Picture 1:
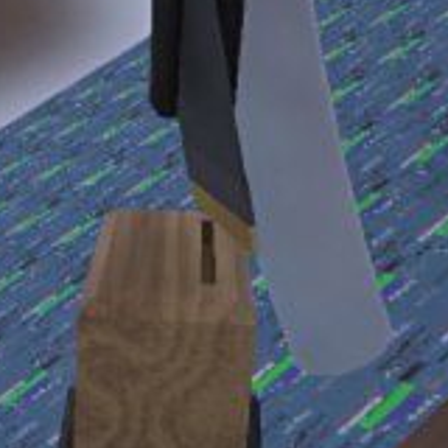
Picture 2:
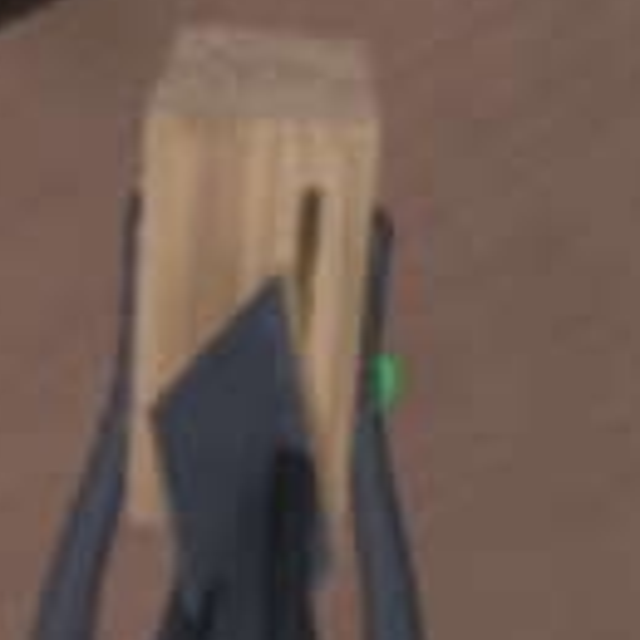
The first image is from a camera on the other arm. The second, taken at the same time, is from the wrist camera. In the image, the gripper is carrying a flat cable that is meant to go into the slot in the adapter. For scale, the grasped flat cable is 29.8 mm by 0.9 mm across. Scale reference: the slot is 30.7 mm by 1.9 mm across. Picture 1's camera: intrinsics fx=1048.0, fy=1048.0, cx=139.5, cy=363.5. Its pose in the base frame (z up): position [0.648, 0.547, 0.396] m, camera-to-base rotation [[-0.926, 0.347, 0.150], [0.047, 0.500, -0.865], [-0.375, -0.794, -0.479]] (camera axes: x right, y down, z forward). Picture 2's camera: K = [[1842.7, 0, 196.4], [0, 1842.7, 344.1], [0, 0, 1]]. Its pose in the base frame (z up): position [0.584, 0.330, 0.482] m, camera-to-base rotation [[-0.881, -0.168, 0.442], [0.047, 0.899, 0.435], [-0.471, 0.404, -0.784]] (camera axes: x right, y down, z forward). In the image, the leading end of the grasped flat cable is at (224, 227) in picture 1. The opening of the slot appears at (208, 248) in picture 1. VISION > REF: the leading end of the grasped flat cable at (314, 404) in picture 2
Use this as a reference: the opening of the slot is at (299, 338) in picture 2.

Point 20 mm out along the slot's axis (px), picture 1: (218, 107)
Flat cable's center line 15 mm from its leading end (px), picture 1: (204, 119)
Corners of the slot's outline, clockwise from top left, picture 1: (201, 218), (213, 219), (216, 284), (202, 283)
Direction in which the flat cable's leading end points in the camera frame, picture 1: [0.21, 0.89, 0.40]
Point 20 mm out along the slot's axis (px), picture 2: (297, 413)
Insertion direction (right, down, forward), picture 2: [0.06, -0.34, 0.94]
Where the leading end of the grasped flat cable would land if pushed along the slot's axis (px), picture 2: (314, 387)
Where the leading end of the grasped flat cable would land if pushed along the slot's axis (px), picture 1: (222, 260)

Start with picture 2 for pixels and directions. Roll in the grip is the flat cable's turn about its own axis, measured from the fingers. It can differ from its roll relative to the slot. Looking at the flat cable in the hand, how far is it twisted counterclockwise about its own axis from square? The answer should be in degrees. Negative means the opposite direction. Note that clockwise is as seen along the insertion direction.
+15

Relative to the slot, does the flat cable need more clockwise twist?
Yes.

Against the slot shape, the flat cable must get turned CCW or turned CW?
CW

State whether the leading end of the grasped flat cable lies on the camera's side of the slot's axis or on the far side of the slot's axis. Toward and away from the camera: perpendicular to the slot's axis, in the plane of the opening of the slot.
Far side

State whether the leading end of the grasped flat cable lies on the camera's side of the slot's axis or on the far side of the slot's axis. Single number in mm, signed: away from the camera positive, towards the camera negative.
+5.2

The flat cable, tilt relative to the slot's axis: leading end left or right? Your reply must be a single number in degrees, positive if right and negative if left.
+15

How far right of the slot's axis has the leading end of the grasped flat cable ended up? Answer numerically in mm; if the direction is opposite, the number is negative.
+1.5

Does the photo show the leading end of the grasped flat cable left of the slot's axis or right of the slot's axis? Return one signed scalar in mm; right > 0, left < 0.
+1.5

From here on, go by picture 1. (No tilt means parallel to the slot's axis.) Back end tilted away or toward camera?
toward

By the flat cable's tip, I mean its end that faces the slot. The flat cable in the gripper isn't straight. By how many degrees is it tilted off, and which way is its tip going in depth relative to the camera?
2°, tip away from the camera

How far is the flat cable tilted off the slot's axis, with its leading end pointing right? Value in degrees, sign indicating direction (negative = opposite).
+14

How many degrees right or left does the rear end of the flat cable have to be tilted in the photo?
14° right.
